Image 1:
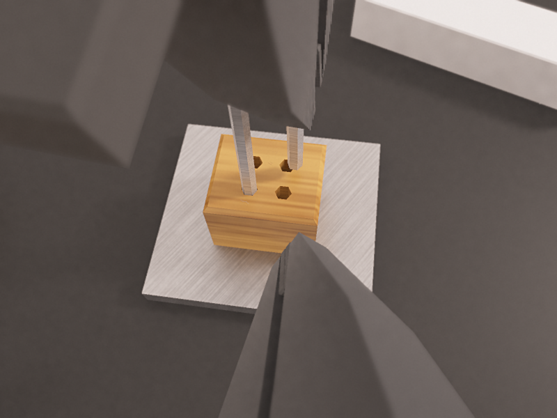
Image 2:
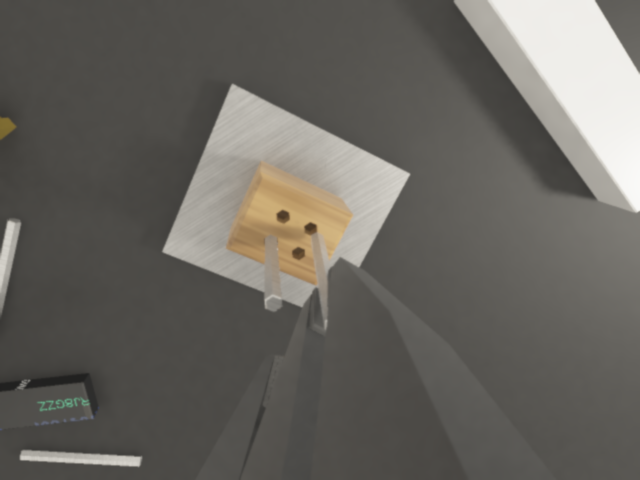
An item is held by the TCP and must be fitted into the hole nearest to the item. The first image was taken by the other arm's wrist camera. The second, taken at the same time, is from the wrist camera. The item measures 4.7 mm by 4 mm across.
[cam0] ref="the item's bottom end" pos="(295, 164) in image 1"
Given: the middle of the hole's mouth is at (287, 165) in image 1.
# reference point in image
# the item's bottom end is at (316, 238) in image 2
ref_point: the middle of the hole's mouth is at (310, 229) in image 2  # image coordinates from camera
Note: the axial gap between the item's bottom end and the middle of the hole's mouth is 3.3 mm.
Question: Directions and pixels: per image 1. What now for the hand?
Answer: Swing the item's rear end 4° away from the camera, pivoting on its tip. Roll it 6° counterclockwise, as seen from its rear end. Shift the item 2.3 mm left and 1.6 mm away from the camera. Then guide it straight in.
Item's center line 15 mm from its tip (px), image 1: (295, 138)
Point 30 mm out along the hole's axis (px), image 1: (287, 103)
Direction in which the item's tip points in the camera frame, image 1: [0.03, 0.39, 0.92]
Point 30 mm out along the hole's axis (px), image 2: (321, 260)
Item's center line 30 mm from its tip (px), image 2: (325, 279)
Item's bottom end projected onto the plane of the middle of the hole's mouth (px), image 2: (315, 235)
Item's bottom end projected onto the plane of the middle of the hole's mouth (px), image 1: (294, 170)
